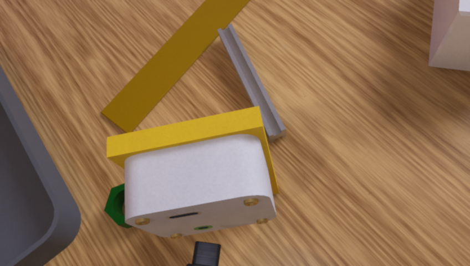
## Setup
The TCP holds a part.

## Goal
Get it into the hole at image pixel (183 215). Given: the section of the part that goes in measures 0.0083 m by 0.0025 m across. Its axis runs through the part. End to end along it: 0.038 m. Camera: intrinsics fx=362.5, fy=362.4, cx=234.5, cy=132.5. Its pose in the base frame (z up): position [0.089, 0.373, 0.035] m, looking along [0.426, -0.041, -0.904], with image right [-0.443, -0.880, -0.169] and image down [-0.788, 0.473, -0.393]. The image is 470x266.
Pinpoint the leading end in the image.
(208, 242)

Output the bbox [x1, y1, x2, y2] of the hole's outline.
[168, 212, 198, 218]

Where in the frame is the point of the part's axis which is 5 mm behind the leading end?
(205, 259)

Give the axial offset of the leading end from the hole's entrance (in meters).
0.007

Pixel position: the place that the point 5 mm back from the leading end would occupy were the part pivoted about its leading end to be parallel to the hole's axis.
(210, 259)

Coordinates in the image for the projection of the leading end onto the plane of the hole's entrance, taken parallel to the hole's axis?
(205, 220)

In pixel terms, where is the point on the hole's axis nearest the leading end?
(185, 240)

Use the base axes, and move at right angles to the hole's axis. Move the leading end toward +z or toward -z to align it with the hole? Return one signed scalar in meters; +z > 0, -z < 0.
0.012

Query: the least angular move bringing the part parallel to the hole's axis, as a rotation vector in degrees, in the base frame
[0, -1, 15]

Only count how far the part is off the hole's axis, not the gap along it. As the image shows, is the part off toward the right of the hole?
Yes

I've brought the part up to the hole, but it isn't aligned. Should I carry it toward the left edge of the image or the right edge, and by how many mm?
The left edge, 7 mm

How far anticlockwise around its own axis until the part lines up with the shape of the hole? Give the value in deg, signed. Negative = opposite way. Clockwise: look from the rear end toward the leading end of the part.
16

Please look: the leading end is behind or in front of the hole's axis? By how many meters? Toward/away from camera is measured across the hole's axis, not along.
0.011 m behind

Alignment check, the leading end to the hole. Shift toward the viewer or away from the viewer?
toward

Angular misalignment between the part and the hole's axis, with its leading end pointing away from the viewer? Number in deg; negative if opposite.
-2

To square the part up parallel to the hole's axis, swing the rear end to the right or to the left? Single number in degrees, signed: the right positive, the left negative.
15

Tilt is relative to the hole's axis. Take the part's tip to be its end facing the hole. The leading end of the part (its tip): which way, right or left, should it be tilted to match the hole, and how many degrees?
Left, 15°

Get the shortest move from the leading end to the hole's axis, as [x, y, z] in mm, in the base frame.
[1.2, 3.7, 11.9]
